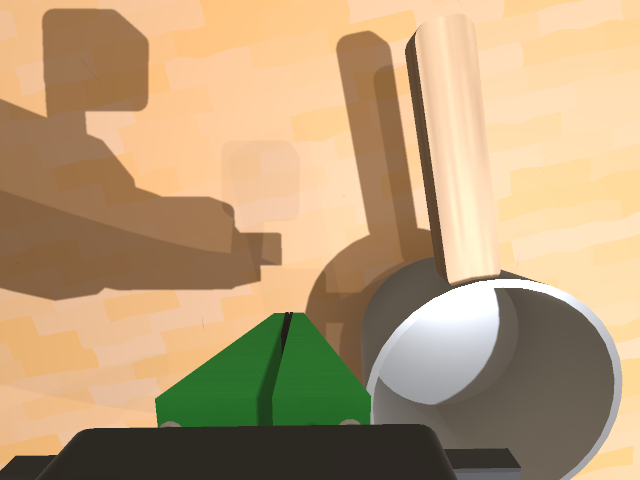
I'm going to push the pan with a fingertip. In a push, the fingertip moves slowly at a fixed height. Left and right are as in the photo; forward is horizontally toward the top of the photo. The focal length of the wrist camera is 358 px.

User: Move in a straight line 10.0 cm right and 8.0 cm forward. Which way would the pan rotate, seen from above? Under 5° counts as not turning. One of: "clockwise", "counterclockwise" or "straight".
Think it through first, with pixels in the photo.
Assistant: The push goes from (289, 326) to (546, 130).
In the photo, it goes mostly right.
The center of mass is at (456, 345). Projected to the push's height, it's at (484, 380).
The push's line passes above the center of mass.
Pushing right, above the center of mass, turns it clockwise.
Answer: clockwise

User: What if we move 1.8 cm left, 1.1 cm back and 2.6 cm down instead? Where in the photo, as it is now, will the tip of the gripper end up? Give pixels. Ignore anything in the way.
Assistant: (258, 324)

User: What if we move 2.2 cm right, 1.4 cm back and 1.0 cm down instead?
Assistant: (338, 345)
